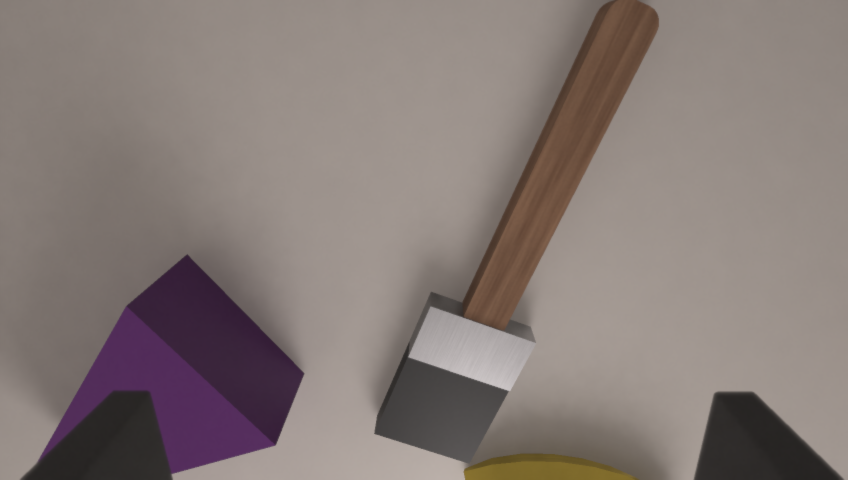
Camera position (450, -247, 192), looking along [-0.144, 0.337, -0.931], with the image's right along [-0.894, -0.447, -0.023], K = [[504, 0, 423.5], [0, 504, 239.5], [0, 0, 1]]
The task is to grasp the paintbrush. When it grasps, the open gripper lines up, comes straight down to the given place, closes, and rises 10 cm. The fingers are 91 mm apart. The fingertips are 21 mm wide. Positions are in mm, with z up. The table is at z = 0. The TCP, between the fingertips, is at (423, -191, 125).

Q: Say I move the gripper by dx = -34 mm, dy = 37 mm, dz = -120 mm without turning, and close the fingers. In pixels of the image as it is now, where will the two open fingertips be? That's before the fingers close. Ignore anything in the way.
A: (358, 323) and (574, 323)

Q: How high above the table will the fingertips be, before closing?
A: 6 mm

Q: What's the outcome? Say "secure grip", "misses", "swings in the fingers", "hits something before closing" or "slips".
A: secure grip

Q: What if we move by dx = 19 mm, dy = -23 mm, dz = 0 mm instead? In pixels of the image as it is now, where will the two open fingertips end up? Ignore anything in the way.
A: (79, 284) and (694, 282)

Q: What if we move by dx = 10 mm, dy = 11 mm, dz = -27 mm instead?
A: (168, 368) and (574, 368)

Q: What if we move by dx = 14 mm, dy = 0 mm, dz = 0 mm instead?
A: (82, 409) and (632, 411)

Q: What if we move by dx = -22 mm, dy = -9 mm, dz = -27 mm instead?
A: (331, 357) and (749, 358)

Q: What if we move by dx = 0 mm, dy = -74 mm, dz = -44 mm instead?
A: (372, 26) and (830, 18)

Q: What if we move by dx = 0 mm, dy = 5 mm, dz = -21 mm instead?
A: (207, 382) and (637, 383)
